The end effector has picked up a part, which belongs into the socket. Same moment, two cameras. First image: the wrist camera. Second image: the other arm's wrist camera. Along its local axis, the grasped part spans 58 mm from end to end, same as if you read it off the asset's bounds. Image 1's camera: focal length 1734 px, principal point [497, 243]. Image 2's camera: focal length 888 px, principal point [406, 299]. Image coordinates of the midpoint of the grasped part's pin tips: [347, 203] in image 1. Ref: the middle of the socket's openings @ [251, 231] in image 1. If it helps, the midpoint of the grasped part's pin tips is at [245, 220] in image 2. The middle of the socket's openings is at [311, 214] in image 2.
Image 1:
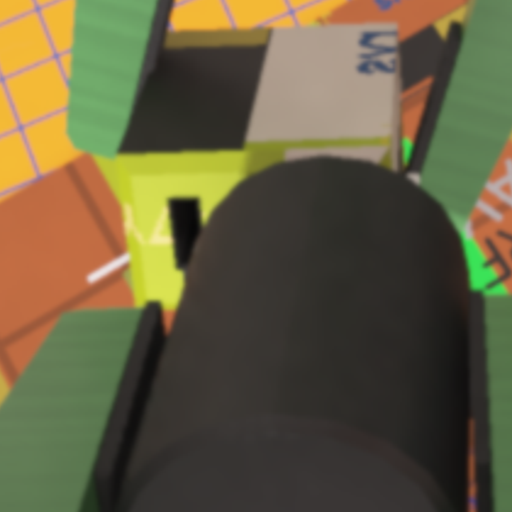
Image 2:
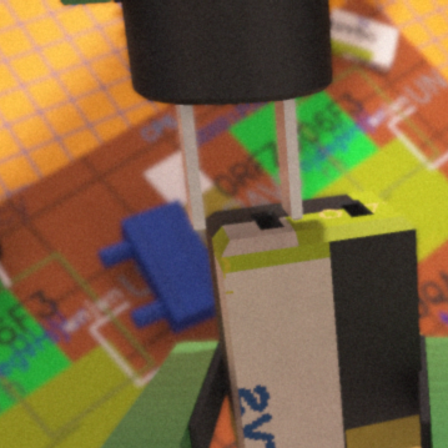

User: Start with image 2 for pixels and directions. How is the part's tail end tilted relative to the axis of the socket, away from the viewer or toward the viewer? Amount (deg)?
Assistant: 1° away
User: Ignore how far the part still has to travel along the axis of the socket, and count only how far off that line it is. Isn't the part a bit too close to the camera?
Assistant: Yes
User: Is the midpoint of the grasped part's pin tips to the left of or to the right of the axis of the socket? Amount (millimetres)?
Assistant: 9.0 mm left
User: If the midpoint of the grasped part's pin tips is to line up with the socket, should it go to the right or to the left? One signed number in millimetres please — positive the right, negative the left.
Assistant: 9.0
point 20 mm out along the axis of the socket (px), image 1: [230, 333]
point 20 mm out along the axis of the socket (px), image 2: [299, 68]
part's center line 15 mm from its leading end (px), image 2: [235, 106]
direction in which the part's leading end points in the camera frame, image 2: [0.02, 0.93, 0.37]
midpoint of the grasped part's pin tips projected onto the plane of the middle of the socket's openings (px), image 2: [246, 230]
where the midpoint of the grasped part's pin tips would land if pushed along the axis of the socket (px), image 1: [348, 197]
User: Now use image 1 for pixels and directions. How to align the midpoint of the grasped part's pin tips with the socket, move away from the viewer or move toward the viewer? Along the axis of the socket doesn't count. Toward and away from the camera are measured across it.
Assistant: away
